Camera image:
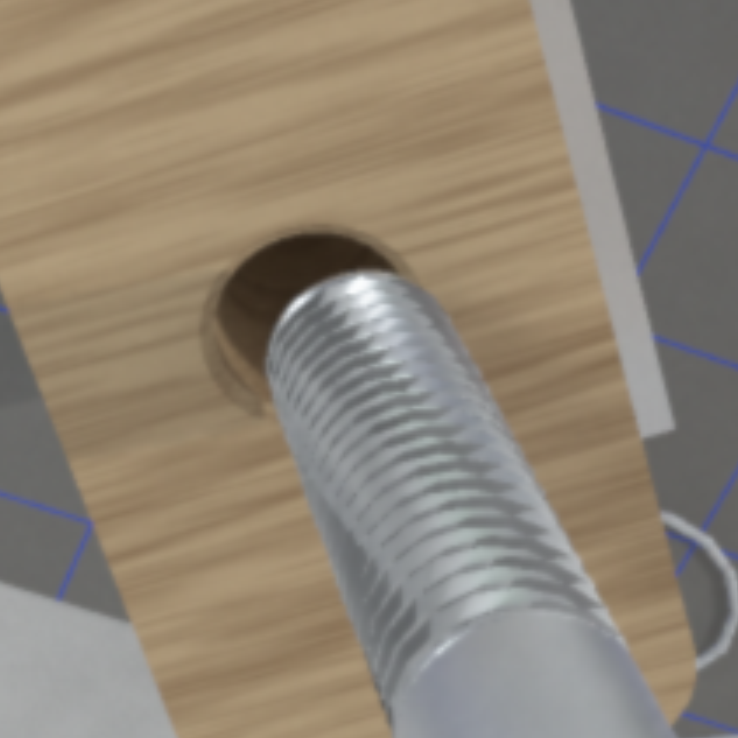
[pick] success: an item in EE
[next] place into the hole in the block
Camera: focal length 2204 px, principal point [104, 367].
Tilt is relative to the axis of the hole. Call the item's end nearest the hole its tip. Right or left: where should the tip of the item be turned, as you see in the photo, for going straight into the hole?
right
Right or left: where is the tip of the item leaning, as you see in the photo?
left
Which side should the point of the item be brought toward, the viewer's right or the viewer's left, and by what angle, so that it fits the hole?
The viewer's right, 5°
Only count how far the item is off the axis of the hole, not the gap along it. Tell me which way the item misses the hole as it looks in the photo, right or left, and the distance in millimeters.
Right, 3.9 millimeters
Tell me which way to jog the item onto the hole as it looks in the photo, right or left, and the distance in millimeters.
Left, 3.9 millimeters
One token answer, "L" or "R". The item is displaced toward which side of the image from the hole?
R
